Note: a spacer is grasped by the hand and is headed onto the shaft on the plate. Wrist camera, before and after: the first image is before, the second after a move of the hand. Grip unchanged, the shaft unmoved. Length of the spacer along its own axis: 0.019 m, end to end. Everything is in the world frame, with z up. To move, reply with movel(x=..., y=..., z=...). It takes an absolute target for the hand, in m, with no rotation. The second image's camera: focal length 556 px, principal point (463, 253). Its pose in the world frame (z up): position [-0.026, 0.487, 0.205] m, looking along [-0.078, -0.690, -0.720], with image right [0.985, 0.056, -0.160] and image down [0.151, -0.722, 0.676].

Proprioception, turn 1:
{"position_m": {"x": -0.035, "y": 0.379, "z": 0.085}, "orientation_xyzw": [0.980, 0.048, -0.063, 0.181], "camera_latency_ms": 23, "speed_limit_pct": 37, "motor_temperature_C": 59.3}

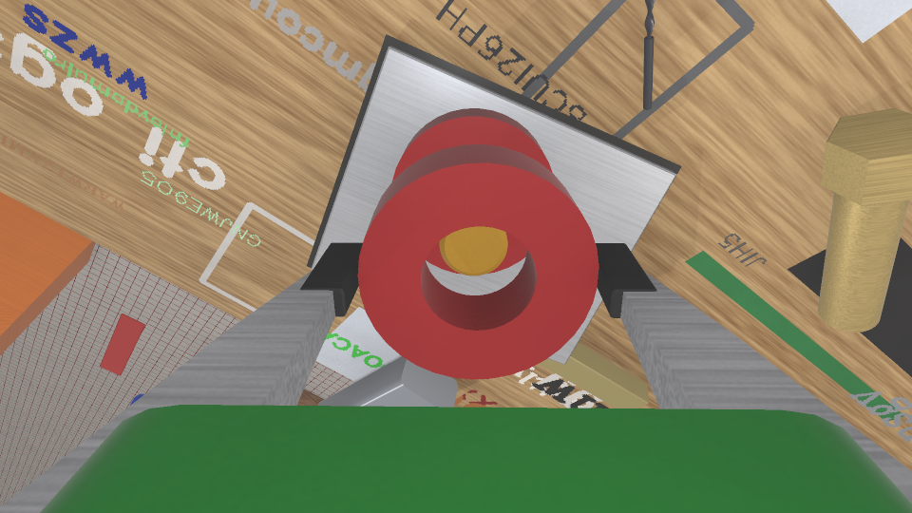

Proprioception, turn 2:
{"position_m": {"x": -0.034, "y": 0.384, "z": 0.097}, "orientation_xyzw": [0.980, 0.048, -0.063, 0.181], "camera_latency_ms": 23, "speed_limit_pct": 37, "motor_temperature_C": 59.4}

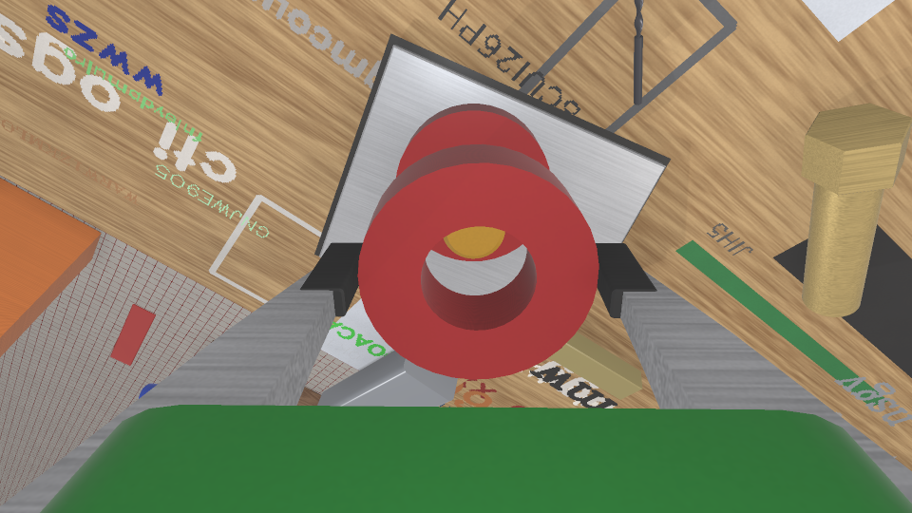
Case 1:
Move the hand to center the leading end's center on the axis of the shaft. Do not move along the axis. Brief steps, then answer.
Now at {"x": -0.034, "y": 0.384, "z": 0.097}
Move by {"x": 0.000, "y": -0.001, "z": 0.000}
x: -0.034 + 0.000 = -0.034
y: 0.384 - 0.001 = 0.383
z: 0.097 + 0.000 = 0.097
Final answer: movel(x=-0.034, y=0.383, z=0.097)
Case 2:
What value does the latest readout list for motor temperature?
59.4 C
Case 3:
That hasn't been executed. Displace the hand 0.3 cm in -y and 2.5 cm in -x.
movel(x=-0.059, y=0.381, z=0.097)
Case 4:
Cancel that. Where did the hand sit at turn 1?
{"x": -0.035, "y": 0.379, "z": 0.085}
